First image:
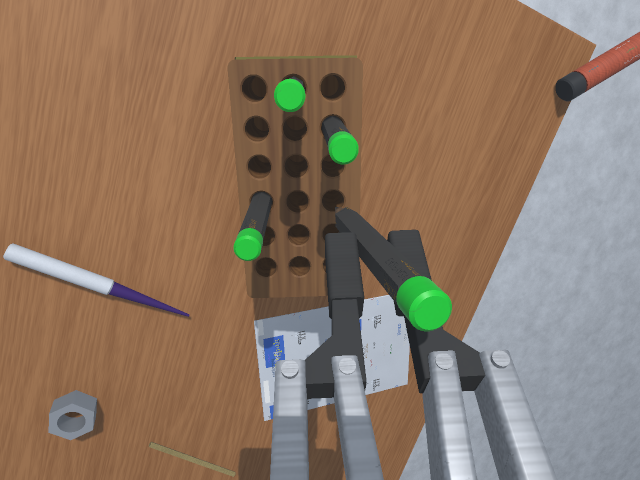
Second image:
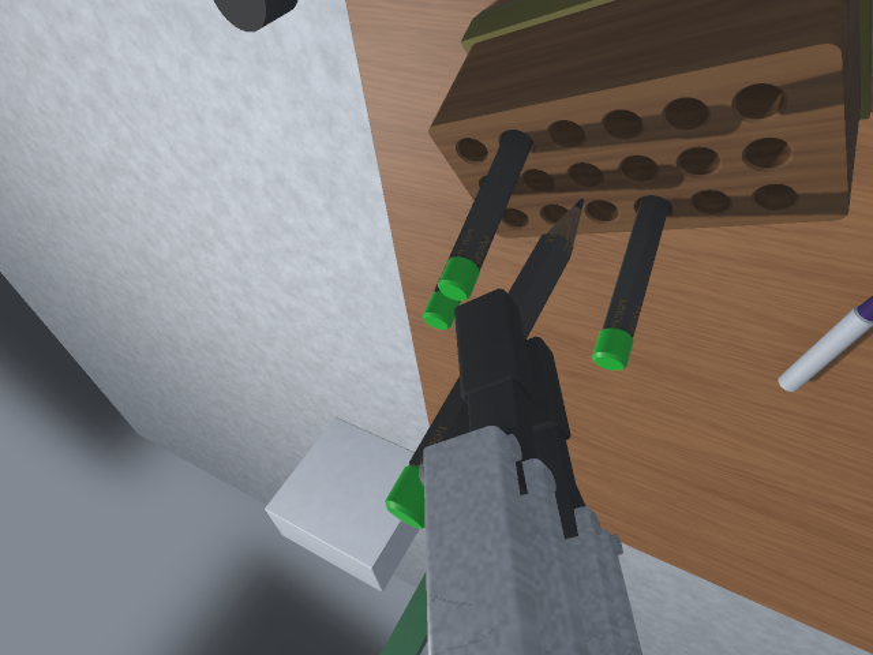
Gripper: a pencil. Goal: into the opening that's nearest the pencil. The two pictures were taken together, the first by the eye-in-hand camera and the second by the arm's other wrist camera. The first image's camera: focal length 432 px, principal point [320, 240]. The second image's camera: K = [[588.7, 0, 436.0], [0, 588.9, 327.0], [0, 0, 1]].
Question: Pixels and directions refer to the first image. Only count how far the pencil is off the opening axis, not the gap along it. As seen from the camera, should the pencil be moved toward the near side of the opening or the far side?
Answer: far

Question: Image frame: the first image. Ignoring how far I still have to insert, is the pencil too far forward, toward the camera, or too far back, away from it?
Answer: It's too far forward.

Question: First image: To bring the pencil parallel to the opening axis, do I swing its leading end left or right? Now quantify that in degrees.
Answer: right, 8.9°

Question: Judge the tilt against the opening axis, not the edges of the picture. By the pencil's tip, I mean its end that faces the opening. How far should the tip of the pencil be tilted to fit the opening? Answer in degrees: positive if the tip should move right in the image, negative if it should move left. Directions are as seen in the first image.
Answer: +8.9°

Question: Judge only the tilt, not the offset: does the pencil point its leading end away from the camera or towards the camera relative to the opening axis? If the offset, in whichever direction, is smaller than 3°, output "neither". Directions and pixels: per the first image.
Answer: neither

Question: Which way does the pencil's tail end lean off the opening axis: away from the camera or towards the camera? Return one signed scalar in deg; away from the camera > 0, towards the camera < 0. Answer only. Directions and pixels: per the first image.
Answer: -1.5
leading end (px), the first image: [336, 208]
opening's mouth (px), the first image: [333, 201]
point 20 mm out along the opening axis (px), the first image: [335, 213]
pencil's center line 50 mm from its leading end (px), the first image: [366, 241]
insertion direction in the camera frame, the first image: [-0.04, -0.37, 0.93]
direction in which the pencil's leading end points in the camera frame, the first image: [-0.18, -0.30, 0.94]
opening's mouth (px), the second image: [622, 126]
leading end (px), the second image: [582, 199]
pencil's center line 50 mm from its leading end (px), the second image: [511, 326]
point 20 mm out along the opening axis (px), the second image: [606, 174]
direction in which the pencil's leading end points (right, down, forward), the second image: [0.48, -0.75, 0.45]
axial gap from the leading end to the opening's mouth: 28.8 mm
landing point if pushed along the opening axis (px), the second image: [606, 130]
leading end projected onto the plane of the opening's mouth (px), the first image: [332, 191]

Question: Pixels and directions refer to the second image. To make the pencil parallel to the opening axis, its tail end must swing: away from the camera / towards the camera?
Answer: away

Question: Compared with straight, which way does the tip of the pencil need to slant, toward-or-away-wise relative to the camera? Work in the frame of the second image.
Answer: Toward the camera
